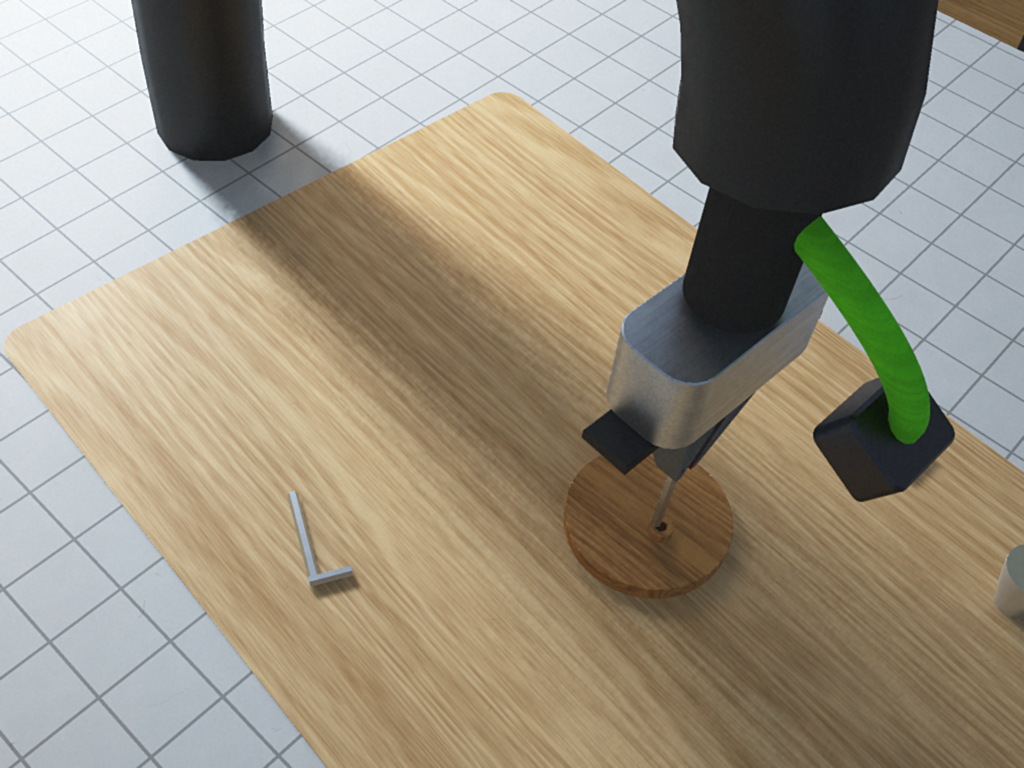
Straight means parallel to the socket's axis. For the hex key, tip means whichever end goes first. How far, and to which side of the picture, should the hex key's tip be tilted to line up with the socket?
3° to the right
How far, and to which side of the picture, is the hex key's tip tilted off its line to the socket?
3° to the left
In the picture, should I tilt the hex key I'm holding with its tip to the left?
No
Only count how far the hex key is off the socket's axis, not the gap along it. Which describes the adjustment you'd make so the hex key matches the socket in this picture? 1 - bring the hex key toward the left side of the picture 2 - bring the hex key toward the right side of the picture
2
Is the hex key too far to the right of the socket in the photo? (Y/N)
N
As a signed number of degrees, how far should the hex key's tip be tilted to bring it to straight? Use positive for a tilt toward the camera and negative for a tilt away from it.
-8°
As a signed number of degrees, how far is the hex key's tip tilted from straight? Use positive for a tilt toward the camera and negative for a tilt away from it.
+8°
